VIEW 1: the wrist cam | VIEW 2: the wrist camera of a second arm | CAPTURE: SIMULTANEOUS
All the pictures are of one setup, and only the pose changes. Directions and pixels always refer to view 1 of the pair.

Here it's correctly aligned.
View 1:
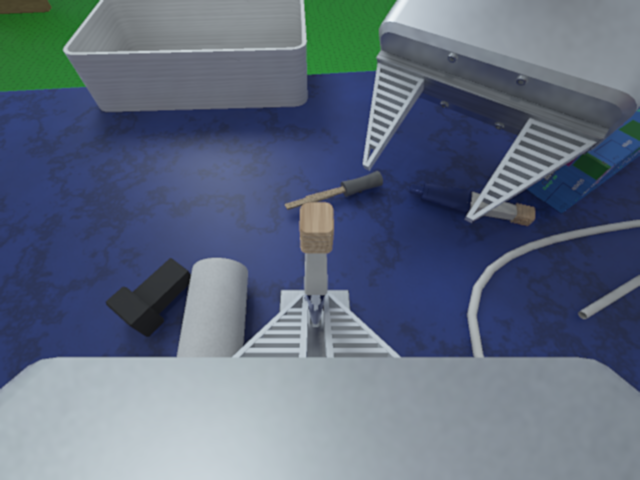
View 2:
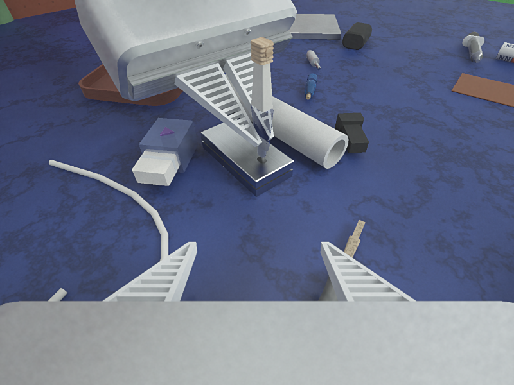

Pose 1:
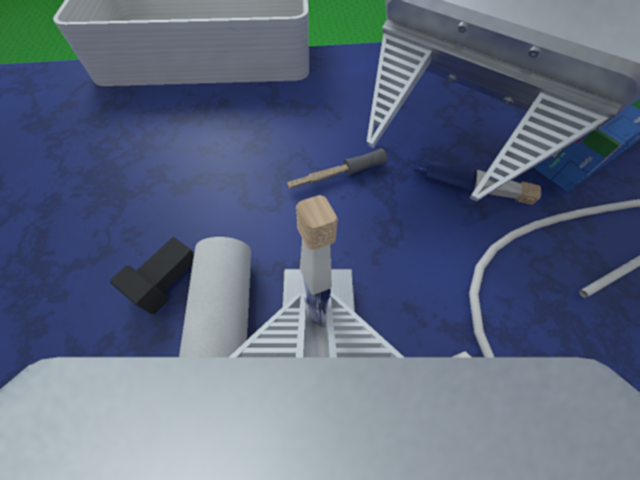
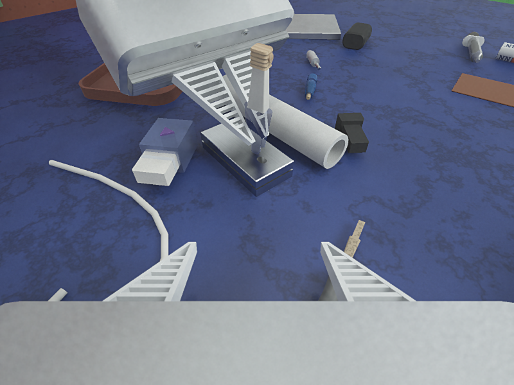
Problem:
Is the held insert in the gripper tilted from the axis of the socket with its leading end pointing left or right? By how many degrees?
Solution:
0 degrees
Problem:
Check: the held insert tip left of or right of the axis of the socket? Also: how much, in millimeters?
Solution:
Left, 1.5 mm
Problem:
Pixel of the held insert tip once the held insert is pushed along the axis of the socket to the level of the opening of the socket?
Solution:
x=315, y=316
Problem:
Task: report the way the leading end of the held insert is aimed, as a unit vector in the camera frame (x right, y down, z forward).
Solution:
[0.00, 0.58, 0.82]

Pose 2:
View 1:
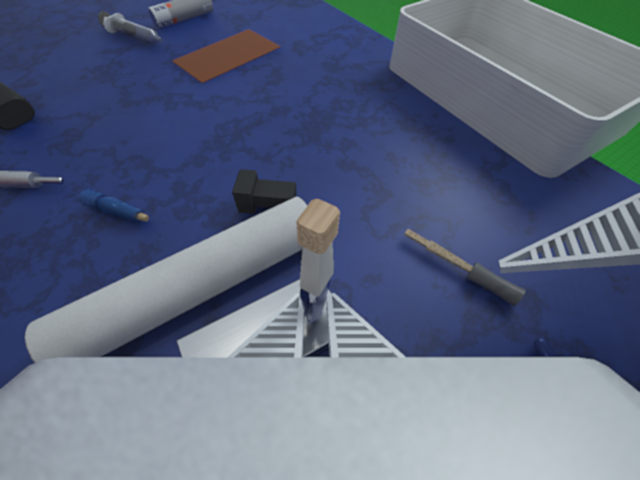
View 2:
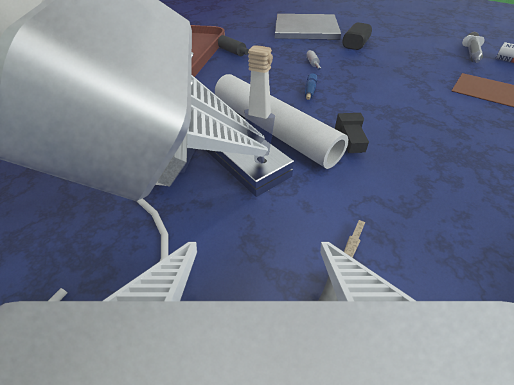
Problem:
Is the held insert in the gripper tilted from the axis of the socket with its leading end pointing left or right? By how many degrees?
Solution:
0 degrees
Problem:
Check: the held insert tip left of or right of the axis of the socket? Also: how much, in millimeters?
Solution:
Right, 3.7 mm
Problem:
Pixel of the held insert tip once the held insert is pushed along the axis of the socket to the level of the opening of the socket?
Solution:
x=315, y=317
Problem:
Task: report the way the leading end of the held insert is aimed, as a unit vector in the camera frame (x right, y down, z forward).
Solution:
[0.00, 0.56, 0.83]

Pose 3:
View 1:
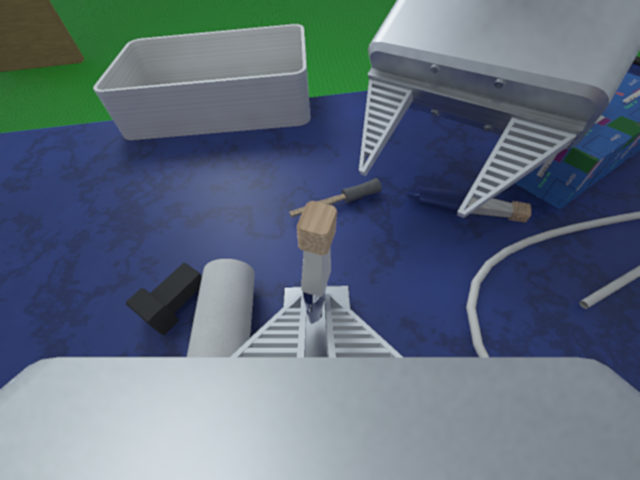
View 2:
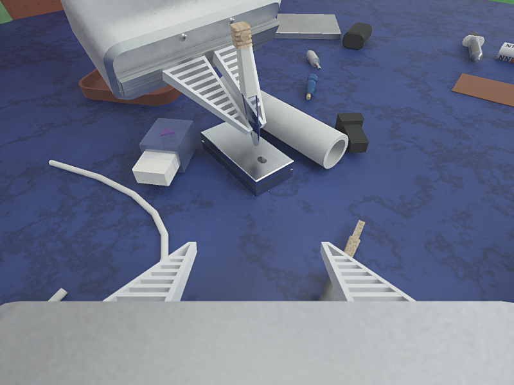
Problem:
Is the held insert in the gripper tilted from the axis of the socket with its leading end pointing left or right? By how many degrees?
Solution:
Left, 3 degrees
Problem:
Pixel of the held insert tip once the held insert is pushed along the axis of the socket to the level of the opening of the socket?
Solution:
x=317, y=324
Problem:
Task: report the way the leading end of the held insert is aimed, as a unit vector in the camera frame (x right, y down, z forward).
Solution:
[0.00, 0.55, 0.84]
